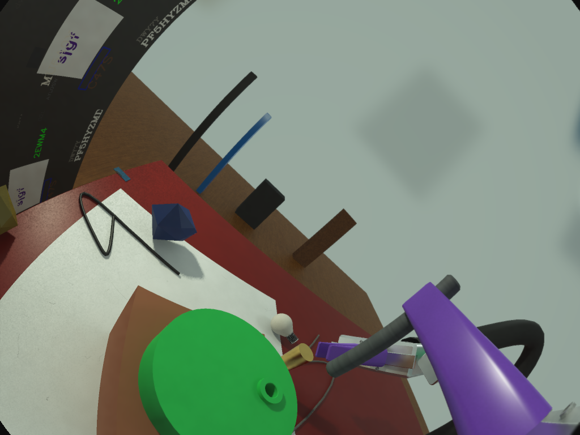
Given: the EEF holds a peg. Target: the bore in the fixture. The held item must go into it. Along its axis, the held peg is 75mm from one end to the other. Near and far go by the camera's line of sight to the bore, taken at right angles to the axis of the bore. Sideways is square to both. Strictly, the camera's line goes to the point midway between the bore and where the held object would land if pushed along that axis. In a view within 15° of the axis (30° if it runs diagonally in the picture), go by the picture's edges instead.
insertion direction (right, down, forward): [-0.72, 0.66, 0.22]
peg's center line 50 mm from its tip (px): [413, 317]
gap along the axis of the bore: 40.9 mm
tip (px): [330, 370]
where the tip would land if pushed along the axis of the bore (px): [276, 394]
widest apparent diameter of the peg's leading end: 14 px
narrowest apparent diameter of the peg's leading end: 7 px
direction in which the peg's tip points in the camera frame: [-0.71, 0.67, 0.22]
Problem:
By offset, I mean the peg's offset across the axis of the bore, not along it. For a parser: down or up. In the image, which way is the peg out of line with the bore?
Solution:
down
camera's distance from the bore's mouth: 14.7 cm
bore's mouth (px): [271, 390]
